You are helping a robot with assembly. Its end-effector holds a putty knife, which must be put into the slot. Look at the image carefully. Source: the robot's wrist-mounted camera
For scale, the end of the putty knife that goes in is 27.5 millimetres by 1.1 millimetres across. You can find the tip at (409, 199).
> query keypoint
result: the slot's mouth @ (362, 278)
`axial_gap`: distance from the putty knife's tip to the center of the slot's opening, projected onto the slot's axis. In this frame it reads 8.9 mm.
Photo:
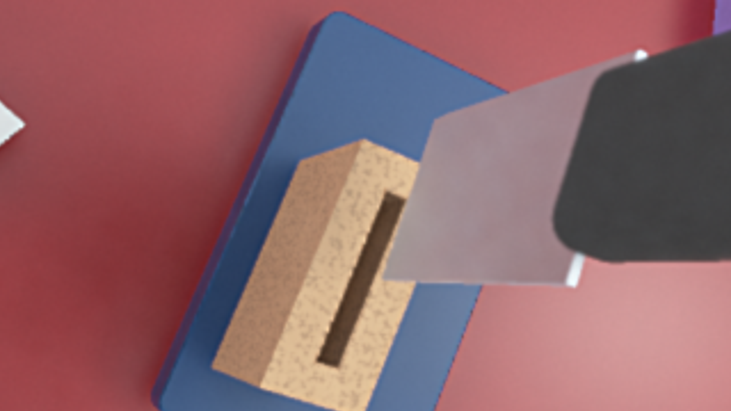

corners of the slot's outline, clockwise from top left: (386, 190), (407, 199), (338, 369), (316, 361)
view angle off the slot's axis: 14 deg
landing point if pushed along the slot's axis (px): (394, 201)
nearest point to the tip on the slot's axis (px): (377, 279)
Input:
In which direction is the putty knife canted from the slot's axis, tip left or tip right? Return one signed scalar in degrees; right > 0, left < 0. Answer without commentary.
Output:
0
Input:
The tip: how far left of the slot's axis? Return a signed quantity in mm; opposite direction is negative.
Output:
-5.0
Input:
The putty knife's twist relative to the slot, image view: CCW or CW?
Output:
CCW
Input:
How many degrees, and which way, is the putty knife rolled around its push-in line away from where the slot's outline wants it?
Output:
3° counterclockwise.
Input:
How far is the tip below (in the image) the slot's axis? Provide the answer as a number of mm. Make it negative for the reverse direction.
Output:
-12.8
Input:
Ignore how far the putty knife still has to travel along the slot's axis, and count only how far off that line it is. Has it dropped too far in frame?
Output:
No
